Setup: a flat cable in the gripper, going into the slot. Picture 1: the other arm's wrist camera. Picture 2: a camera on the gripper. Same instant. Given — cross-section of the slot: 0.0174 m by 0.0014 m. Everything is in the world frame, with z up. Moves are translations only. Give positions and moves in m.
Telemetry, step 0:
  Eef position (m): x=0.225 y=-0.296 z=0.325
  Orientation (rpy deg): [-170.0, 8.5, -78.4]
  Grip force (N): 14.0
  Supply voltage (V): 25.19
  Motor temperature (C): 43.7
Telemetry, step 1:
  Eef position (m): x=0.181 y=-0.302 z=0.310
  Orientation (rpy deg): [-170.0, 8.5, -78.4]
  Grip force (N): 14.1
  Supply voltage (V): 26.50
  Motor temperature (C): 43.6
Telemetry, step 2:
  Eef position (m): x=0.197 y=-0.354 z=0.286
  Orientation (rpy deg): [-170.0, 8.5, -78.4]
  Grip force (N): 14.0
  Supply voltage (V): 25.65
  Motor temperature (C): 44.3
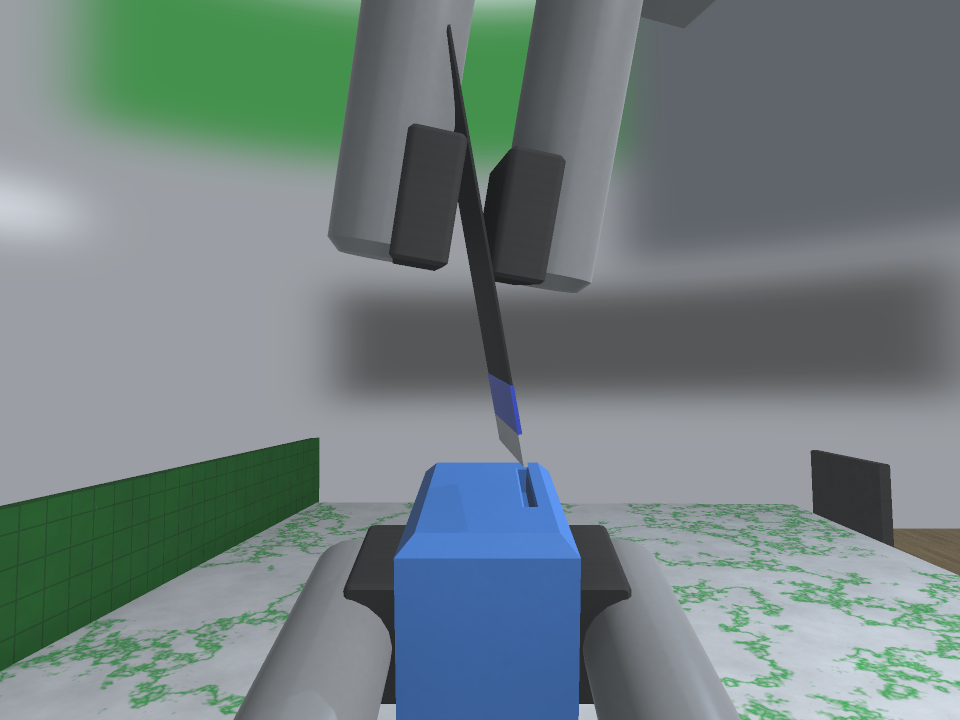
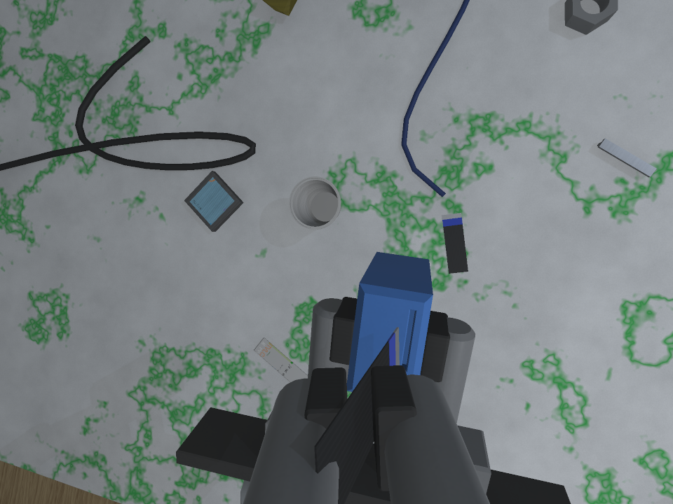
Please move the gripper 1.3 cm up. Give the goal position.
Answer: x=0.197 y=-0.354 z=0.299
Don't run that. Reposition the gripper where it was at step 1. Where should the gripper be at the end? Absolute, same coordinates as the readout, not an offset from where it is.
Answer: x=0.181 y=-0.302 z=0.310
